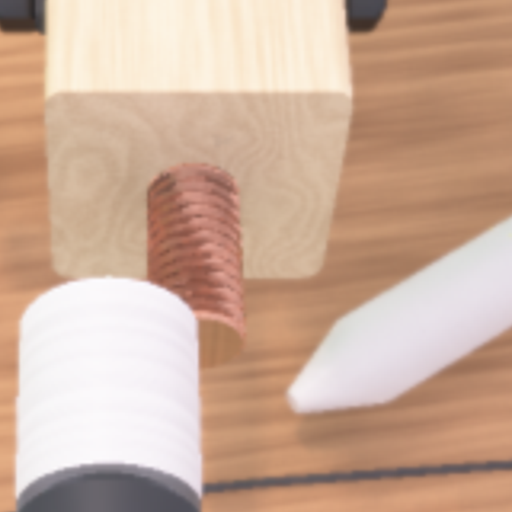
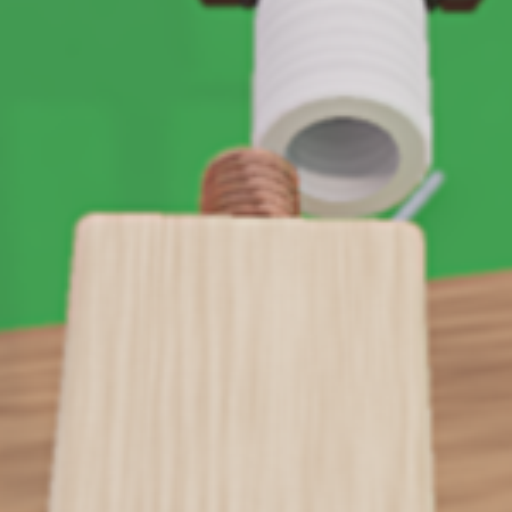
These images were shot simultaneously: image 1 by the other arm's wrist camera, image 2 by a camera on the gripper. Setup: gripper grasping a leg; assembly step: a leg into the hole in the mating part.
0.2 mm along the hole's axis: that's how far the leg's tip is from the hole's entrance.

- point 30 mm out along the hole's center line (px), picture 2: (343, 405)
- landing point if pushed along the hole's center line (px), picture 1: (197, 345)
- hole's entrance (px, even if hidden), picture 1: (108, 328)

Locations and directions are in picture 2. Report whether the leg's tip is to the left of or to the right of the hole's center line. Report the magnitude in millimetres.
8.9 mm left
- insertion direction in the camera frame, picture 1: [0.00, 0.90, -0.44]
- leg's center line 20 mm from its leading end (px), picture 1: (192, 184)

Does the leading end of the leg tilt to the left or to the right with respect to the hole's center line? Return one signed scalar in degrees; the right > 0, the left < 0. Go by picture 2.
0

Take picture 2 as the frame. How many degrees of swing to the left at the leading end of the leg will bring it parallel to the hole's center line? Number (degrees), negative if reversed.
0
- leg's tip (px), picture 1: (197, 344)
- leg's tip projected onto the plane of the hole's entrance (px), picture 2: (250, 180)

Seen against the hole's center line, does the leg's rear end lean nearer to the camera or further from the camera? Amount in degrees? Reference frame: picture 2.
0°
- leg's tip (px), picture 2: (250, 181)
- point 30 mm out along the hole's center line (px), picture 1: (108, 91)
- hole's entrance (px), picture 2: (341, 159)

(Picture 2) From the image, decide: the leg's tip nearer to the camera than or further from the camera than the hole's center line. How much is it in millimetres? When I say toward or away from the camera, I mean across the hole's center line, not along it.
2.8 mm further
